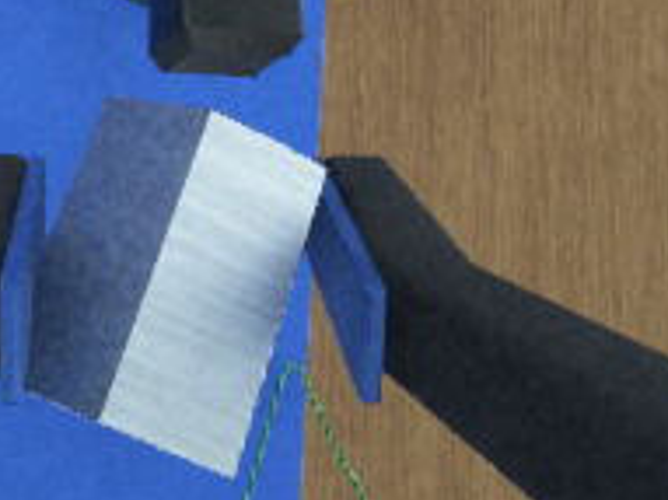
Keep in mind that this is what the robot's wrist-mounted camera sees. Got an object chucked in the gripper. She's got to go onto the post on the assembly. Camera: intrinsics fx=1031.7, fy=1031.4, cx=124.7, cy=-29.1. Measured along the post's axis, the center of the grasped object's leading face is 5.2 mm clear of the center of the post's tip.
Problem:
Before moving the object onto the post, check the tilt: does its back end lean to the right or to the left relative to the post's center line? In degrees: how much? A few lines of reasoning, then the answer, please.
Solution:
Leading end at x=216, y=148
30 mm back along its center line: x=122, y=411
If it were straight, that would be at x=224, y=431
The difference has a component of 99.3 px to the left
At about 9.5 px/mm, that's 99.3 / 9.5 = 10.5 mm
Its back end leans asin(10.5 / 30) = 20° that way, so its leading end points to the right
Final answer: left, 20°
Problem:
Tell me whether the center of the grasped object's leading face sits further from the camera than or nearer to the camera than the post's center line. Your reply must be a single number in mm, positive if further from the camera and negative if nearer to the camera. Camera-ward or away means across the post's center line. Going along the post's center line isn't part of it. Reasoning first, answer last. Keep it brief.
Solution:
Leading end at x=216, y=148, post at x=224, y=64
Gap along the axis ≈ 5.2 mm
Pushed straight on, it lands at x=214, y=104
Its miss has a component of 39.8 px further from the camera
Scale that way ≈ 2.16 px/mm
Offset = 39.8 / 2.16 = 18.4 mm
Final answer: 18.4
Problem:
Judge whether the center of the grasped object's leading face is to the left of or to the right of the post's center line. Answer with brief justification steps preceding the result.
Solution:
Leading end at x=216, y=148, post at x=224, y=64
Gap along the axis ≈ 5.2 mm
Pushed straight on, it lands at x=214, y=104
Its miss has a component of 10.8 px to the left
Scale that way ≈ 9.19 px/mm
Offset = 10.8 / 9.19 = 1.2 mm
Final answer: left
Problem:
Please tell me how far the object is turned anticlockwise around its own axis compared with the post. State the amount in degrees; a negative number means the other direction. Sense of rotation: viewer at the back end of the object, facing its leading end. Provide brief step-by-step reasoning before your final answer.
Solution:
Across its leading end, its midline runs from x=114, y=97 to x=312, y=197
Matched to the post, that would run from x=108, y=100 to x=321, y=196
So it's rolled about 9° clockwise
Final answer: -9
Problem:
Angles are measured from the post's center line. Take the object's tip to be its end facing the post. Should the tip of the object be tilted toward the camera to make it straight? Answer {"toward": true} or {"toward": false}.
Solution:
{"toward": true}
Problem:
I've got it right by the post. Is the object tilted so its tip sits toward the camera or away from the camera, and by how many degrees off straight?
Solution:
Tip away from the camera, 6°
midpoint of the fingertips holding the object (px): x=174, y=199
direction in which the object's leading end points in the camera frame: [0.36, -0.85, 0.38]
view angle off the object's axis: 75°
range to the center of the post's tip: 10.5 cm
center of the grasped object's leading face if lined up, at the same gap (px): x=226, y=115
